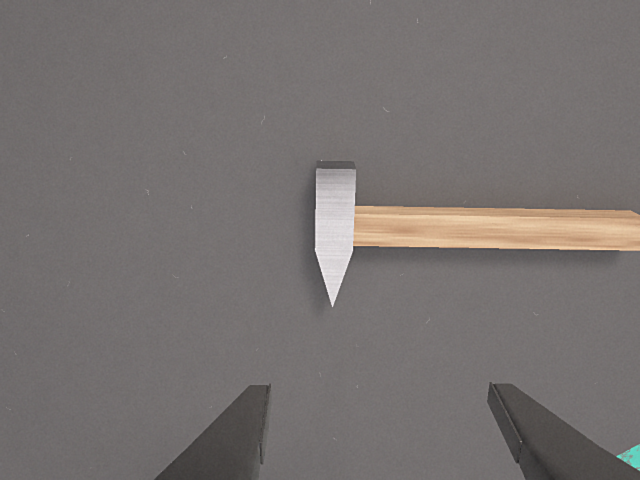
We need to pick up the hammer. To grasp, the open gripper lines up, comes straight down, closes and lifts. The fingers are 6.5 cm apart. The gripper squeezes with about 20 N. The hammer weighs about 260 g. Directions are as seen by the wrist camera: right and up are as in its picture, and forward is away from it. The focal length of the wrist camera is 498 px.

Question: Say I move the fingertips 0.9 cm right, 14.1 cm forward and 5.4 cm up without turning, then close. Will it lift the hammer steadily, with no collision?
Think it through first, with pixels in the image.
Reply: Open fingertips: (311, 227) and (422, 226)
Their height above the table: 0.8 cm
Way in: a finger hits the hammer at (425, 236).
Answer: No.
